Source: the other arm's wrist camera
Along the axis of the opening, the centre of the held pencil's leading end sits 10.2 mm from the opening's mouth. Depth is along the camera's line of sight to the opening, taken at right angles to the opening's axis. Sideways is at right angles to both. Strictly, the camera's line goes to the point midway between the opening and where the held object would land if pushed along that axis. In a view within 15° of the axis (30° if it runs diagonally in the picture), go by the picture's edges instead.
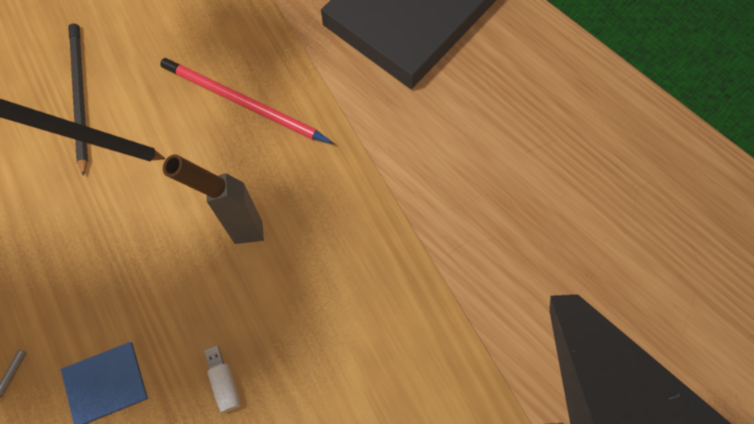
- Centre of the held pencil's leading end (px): (164, 158)
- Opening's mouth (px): (172, 165)
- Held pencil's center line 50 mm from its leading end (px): (76, 131)
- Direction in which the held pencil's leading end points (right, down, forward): [0.43, 0.15, 0.89]
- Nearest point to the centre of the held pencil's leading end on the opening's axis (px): (157, 158)
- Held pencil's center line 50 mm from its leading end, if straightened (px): (80, 116)
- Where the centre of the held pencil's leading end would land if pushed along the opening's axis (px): (179, 165)

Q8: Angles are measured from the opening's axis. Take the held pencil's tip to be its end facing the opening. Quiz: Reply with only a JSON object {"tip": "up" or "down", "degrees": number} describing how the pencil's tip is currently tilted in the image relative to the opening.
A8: {"tip": "up", "degrees": 7.0}

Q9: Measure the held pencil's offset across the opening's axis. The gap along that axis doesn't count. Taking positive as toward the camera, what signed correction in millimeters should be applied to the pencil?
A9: -4 mm

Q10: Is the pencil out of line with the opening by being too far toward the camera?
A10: Yes
